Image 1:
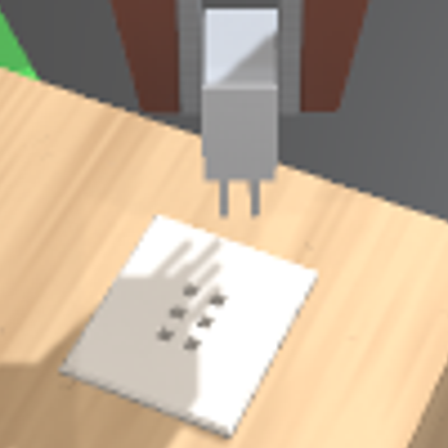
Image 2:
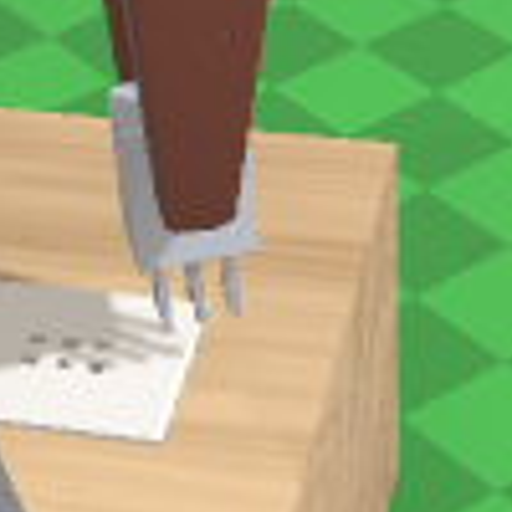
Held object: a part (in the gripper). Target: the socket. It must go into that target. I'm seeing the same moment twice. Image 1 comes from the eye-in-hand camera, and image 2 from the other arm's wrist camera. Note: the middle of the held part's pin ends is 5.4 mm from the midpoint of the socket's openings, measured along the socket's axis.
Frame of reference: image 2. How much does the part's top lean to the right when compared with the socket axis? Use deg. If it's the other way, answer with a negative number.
-2
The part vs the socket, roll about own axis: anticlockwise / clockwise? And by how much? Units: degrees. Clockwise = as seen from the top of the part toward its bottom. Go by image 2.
anticlockwise, 25°
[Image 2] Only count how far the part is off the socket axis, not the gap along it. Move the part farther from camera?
Yes
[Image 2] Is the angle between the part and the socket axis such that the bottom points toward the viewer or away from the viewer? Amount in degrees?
0°
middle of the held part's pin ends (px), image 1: (239, 191)
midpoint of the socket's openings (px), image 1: (191, 316)
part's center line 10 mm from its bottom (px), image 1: (239, 117)
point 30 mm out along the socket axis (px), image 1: (184, 77)
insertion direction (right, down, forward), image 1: [-0.02, 0.69, 0.72]
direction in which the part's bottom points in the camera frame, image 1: [-0.02, 0.67, 0.74]
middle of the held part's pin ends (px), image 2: (197, 309)
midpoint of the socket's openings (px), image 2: (66, 351)
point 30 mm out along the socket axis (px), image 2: (33, 17)
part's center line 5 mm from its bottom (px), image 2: (192, 256)
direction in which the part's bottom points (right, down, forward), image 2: [0.15, 0.81, 0.57]
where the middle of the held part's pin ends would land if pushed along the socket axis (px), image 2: (201, 366)
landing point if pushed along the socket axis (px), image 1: (239, 230)
